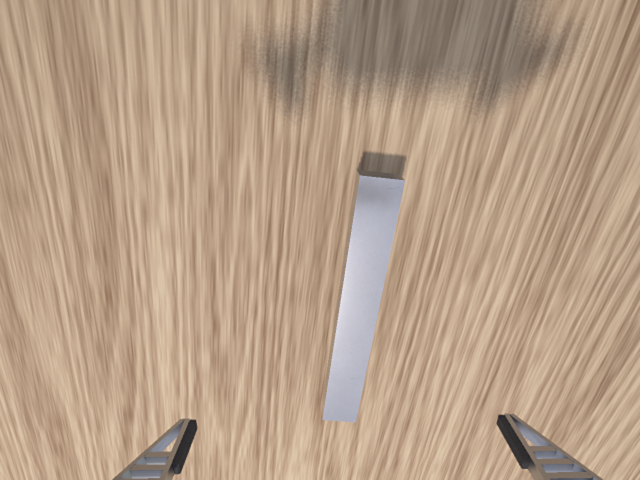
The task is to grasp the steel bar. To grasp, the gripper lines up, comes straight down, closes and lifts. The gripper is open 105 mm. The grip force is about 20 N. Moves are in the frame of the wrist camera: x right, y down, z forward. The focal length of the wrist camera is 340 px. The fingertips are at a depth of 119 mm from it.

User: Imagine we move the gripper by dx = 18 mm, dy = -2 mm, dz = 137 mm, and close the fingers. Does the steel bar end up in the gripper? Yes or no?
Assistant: No
